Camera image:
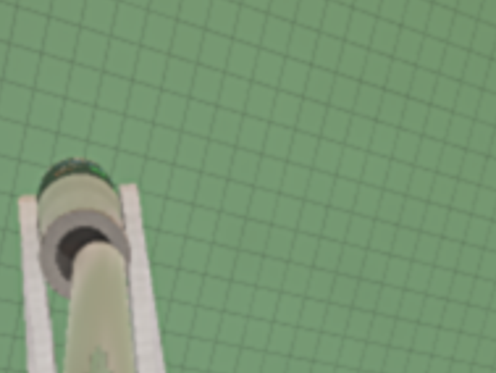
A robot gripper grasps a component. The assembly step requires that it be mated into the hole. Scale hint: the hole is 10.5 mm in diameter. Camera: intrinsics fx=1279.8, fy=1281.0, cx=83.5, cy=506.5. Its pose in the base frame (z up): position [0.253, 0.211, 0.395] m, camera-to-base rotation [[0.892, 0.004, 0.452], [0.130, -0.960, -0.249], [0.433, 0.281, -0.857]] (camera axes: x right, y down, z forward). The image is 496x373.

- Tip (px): (99, 268)
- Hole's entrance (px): (84, 256)
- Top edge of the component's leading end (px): (99, 242)
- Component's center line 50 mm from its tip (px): (99, 341)
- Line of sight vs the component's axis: 11 deg
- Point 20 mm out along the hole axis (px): (87, 273)

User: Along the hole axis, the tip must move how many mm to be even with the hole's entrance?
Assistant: Can't tell exactly when looking along the axis: roughly 0 to 13 mm. A look from the side would settle it.
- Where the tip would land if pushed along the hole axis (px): (97, 261)
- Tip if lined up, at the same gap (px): (86, 263)

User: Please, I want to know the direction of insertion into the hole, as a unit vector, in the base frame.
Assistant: [0.41, 0.07, -0.91]

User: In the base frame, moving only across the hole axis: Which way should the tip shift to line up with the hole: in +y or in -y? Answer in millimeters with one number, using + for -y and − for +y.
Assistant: -0.5

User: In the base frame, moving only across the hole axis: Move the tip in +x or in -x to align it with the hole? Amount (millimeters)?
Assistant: -x, 2.1 mm

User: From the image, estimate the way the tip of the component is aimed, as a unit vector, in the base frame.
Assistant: [0.43, 0.12, -0.90]

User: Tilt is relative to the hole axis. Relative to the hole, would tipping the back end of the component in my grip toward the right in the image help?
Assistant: Yes

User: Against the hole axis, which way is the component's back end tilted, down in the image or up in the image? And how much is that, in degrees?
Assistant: Down, 3 deg

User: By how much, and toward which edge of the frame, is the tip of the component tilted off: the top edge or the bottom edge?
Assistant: 3° toward the top edge
